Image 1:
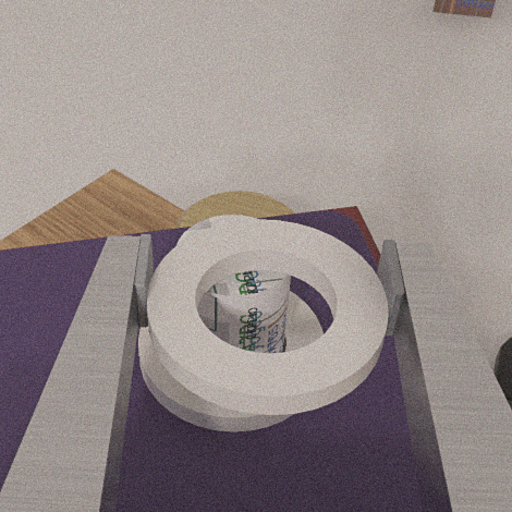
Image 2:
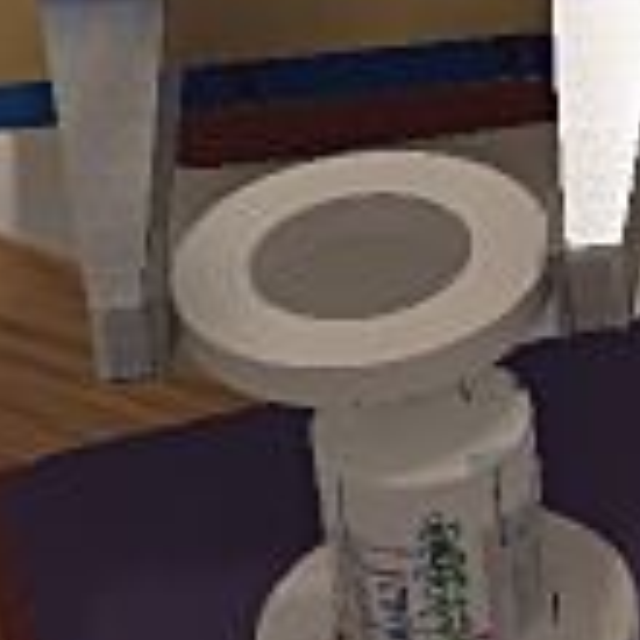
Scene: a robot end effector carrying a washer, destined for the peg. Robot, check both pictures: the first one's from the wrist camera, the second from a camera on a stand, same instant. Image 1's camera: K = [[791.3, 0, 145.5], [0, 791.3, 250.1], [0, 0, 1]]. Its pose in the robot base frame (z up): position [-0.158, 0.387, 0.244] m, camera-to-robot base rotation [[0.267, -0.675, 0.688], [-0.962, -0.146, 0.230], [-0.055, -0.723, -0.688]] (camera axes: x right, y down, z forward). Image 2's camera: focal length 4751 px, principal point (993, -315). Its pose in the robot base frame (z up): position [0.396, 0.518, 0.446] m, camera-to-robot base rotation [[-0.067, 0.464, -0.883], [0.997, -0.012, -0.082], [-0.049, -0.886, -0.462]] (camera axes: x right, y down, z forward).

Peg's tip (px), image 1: (233, 253)
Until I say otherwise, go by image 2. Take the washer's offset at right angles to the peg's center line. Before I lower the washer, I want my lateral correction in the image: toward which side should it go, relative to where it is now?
The right.
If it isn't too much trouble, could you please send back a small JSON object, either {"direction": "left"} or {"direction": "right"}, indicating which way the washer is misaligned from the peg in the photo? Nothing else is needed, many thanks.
{"direction": "left"}
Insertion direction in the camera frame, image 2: [0.05, 0.89, 0.46]
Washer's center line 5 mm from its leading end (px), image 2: (361, 260)
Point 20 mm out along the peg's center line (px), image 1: (235, 179)
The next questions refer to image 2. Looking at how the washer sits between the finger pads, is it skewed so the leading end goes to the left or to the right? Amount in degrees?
Unclear from this view: probably between 10° left and 18° right. I'd look again from closer, or from another side.
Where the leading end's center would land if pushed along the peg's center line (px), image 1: (263, 329)
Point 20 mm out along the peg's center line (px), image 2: (402, 273)
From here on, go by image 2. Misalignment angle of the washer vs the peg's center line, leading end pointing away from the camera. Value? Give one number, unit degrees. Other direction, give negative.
0
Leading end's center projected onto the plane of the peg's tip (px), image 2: (369, 318)
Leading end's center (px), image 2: (366, 296)
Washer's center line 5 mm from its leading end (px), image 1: (265, 300)
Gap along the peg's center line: 3.2 mm
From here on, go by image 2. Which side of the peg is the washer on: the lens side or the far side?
the far side
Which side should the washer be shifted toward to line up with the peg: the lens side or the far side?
the lens side
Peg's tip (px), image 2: (421, 419)
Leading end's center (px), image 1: (264, 318)
